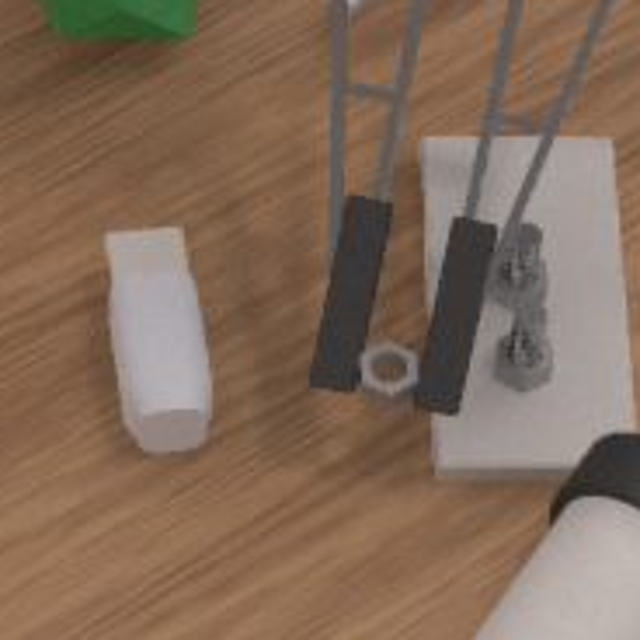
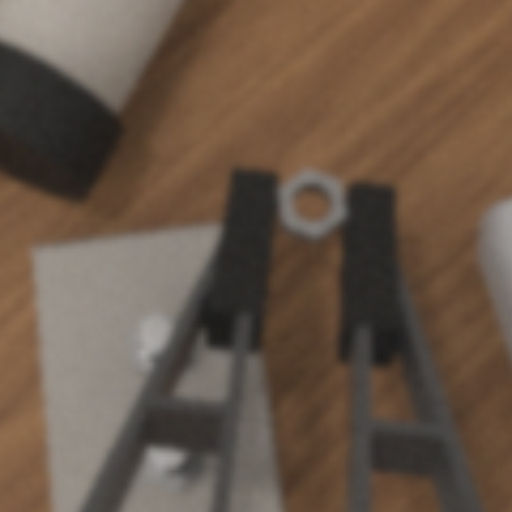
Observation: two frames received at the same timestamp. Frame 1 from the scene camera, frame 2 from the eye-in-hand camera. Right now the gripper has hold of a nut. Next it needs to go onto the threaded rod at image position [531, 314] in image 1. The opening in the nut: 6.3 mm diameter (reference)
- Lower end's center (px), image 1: (387, 384)
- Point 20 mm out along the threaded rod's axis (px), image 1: (544, 244)
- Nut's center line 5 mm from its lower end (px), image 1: (389, 367)
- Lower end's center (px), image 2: (310, 211)
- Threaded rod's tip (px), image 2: (155, 333)
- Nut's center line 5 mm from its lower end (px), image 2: (312, 202)
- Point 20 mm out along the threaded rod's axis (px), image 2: (146, 307)
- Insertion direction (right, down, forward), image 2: [-0.07, 0.31, 0.95]
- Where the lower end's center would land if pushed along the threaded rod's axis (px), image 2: (309, 213)
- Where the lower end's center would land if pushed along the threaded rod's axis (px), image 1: (386, 388)
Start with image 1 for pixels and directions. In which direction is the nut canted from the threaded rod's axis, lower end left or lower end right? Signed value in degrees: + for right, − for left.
0
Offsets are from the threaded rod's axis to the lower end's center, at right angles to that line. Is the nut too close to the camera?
Yes.
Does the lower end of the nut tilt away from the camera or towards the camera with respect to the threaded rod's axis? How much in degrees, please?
0°
